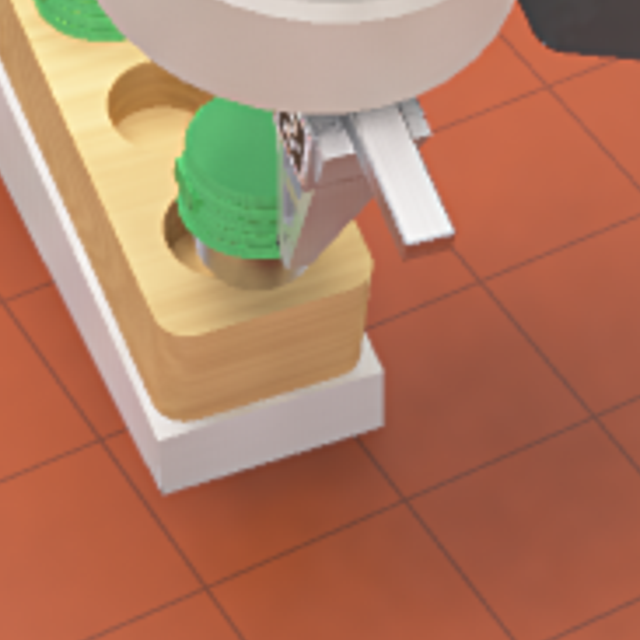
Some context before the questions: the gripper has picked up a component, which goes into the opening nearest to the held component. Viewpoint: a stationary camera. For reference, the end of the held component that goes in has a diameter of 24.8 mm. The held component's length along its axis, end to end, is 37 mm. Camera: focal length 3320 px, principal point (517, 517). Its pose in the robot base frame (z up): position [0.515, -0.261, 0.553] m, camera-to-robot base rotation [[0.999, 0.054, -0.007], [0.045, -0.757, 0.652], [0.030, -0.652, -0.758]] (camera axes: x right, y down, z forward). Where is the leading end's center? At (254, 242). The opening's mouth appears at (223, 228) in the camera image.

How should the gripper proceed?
Swing the component's tail end 3 degrees left, pivoting on its leading end. Move the component 6.6 mm left and 5.9 mm farther from the camera. Then slide it straight in.
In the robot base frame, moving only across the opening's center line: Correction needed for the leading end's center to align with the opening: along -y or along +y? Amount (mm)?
+y, 5.4 mm
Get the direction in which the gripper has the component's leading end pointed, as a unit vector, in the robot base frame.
[-0.13, 0.19, -0.97]
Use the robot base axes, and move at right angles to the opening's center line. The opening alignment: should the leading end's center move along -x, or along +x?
-x
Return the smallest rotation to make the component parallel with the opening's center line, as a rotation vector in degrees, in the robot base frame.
[-1, -3, 0]
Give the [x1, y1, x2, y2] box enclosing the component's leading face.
[197, 195, 311, 290]
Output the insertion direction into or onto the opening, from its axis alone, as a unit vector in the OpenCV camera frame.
[-0.11, 0.51, 0.86]
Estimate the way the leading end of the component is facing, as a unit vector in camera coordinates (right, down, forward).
[-0.15, 0.48, 0.86]
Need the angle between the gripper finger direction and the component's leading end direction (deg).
0 degrees
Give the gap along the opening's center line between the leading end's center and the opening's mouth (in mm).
3.9 mm
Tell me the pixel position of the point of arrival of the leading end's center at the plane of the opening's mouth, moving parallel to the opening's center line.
(253, 253)
